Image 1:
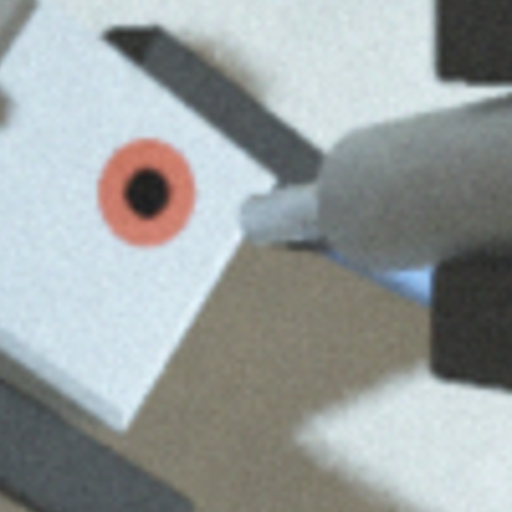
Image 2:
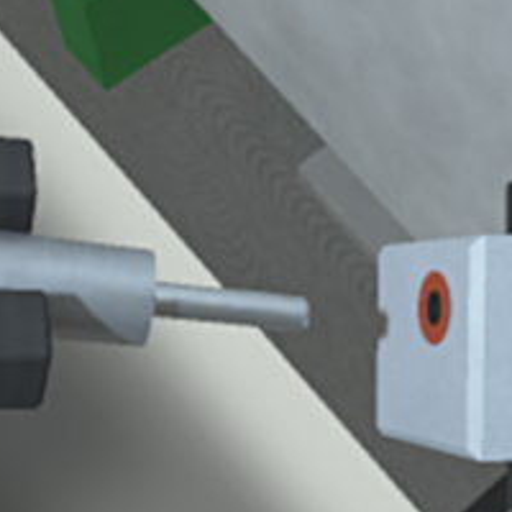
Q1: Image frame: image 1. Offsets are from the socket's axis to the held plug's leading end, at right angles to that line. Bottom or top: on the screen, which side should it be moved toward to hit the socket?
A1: top
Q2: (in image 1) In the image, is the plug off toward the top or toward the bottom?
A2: Bottom
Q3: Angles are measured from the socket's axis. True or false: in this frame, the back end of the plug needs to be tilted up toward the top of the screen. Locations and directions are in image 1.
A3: False
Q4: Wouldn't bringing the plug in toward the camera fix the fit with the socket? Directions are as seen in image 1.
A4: Yes
